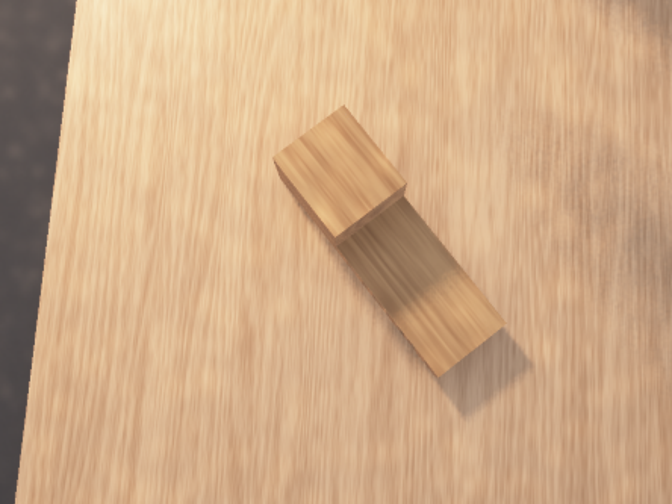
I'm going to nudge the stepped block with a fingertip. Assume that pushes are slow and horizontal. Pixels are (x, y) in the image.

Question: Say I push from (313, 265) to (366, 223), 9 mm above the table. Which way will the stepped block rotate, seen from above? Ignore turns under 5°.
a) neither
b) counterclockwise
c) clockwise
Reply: a

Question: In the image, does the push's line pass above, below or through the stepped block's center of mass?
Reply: Through it

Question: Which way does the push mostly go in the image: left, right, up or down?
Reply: right
